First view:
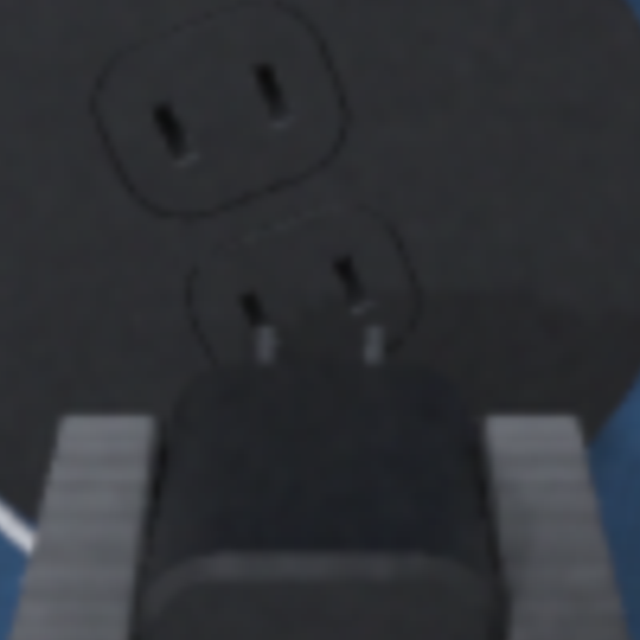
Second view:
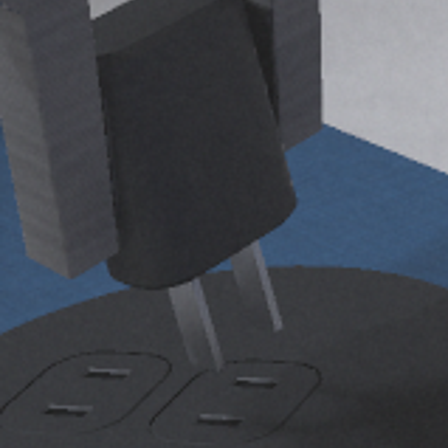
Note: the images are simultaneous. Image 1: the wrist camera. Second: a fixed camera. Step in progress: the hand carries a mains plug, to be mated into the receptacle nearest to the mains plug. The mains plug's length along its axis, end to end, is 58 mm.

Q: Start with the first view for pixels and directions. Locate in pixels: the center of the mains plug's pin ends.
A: (319, 346)
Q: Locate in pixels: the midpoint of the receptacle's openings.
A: (304, 302)
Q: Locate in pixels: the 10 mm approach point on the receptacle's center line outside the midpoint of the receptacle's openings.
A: (310, 340)
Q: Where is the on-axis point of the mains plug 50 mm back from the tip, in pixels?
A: (319, 595)
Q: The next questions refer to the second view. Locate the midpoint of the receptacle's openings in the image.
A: (236, 401)
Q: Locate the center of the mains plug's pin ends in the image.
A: (237, 347)
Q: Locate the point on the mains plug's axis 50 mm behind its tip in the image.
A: (153, 62)
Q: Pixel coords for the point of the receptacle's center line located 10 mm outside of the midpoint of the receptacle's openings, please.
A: (226, 346)
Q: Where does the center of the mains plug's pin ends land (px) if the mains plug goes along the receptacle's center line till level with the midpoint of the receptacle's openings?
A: (247, 399)
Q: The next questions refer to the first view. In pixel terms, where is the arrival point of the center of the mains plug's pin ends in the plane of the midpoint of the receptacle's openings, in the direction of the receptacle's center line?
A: (313, 310)
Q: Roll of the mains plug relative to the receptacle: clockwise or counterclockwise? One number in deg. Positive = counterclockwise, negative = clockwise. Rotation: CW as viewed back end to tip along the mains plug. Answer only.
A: -21
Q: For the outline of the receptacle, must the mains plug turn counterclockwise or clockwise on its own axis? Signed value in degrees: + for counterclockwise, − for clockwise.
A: +21
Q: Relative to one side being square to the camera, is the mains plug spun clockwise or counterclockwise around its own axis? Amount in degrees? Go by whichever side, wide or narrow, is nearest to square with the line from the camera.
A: 0°
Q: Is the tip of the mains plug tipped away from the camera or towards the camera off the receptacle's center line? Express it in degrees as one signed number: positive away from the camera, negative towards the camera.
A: +3
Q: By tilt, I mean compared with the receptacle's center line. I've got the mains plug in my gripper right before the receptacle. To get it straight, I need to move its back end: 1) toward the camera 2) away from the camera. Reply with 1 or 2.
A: 2
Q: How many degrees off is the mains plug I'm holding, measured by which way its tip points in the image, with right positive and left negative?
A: 5°
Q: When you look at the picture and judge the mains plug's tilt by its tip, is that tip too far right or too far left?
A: The tip is too far right.
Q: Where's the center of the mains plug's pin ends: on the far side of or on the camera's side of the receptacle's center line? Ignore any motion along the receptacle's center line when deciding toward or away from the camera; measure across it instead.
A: far side
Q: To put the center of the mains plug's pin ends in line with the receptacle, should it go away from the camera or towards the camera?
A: towards
